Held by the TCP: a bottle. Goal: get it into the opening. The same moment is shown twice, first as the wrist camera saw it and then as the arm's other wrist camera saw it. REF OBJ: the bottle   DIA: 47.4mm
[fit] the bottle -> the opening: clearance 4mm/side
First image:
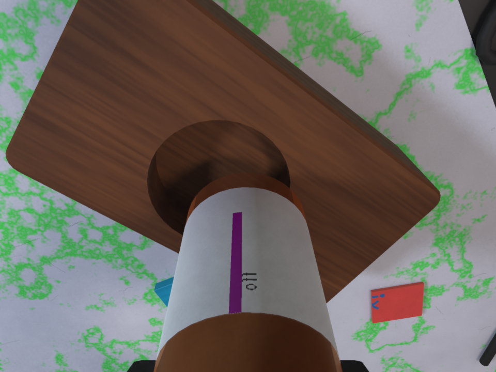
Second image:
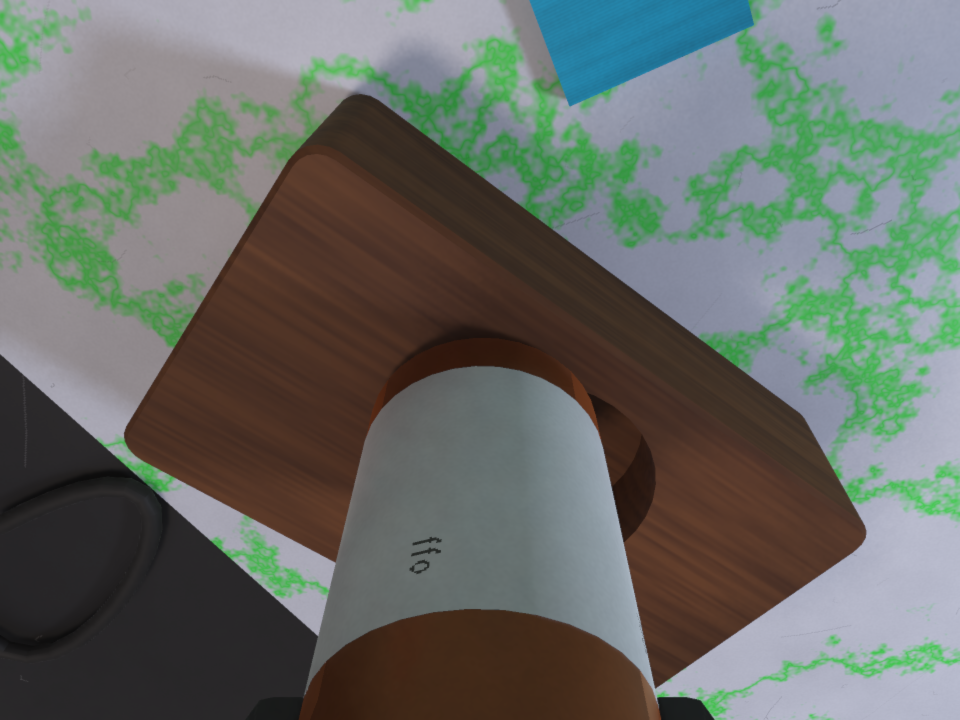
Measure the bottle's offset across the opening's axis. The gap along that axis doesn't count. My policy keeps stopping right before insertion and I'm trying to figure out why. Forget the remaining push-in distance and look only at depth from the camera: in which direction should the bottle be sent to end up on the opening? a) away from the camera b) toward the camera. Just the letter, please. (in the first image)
b
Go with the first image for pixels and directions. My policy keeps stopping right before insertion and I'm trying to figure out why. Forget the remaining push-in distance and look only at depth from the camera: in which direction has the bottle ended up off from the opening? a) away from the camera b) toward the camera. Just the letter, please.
a
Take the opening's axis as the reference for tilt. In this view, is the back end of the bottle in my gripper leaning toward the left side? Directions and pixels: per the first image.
Yes
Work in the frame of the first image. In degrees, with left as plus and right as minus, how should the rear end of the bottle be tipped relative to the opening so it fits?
-2°
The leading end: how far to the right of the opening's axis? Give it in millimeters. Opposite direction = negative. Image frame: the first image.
10.4
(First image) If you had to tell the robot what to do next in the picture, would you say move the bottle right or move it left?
I'd say move it left.
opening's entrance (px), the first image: [219, 187]
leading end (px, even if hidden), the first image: [246, 221]
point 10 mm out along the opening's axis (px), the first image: [218, 201]
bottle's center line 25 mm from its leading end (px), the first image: [246, 262]
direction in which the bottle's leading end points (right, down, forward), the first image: [-0.01, -0.51, 0.86]
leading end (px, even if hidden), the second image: [483, 431]
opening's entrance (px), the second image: [529, 486]
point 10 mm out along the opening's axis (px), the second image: [530, 517]
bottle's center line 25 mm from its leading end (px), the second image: [482, 512]
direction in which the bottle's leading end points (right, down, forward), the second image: [0.01, -0.51, 0.86]
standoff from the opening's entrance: 0.9 mm
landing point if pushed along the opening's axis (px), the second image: [483, 428]
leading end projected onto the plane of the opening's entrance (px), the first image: [246, 220]
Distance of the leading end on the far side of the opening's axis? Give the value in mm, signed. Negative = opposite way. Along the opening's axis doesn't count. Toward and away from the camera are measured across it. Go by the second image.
-15.6
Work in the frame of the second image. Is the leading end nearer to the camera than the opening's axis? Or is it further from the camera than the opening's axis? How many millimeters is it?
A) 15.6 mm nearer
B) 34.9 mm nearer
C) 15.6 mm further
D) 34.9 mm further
A
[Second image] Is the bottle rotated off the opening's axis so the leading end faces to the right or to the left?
left
